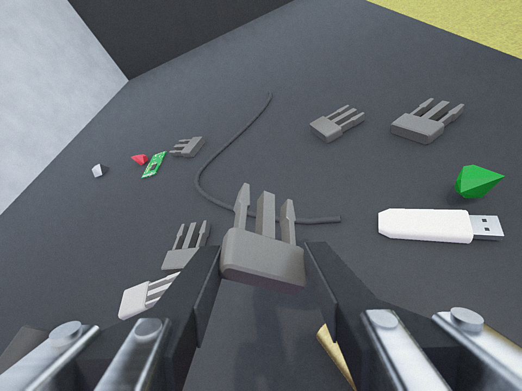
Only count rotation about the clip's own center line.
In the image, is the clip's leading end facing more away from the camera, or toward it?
Away
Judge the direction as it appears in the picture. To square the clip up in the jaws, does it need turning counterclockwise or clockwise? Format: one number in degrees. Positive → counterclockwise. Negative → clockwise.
27
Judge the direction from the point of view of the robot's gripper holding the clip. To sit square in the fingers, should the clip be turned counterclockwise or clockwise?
Counterclockwise
